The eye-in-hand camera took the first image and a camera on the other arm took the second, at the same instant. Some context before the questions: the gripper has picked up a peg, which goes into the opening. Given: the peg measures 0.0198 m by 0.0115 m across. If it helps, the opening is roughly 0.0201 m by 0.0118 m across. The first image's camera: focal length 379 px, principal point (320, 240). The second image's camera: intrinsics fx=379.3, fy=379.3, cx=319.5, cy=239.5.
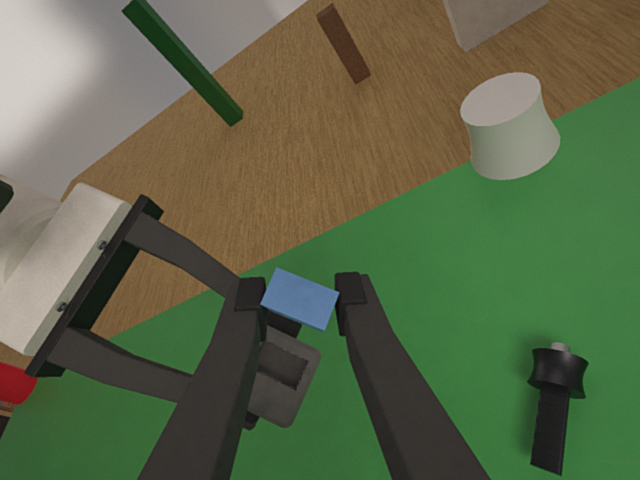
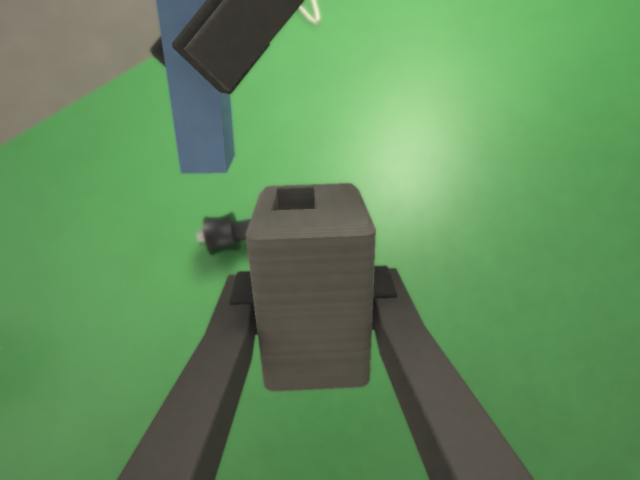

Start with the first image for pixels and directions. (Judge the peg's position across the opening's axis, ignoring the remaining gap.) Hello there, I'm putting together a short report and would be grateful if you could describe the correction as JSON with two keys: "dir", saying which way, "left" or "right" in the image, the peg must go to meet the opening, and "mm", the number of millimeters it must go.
{"dir": "left", "mm": 9.4}

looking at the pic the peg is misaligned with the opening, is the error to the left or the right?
to the right

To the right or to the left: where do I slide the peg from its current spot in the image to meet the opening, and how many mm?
To the left, 9.4 mm

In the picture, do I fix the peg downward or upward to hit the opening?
Fix it downward in the picture.

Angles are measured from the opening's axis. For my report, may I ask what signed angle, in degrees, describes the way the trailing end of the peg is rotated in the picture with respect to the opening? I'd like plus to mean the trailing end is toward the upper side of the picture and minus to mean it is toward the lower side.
-2°

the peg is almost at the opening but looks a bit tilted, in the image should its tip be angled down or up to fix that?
its tip should be angled down.

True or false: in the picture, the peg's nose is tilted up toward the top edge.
True

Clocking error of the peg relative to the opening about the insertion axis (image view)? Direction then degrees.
CCW 3 deg

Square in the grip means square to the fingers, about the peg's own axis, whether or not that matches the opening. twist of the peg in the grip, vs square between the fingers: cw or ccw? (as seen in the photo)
cw

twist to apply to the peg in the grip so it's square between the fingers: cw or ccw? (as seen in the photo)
ccw
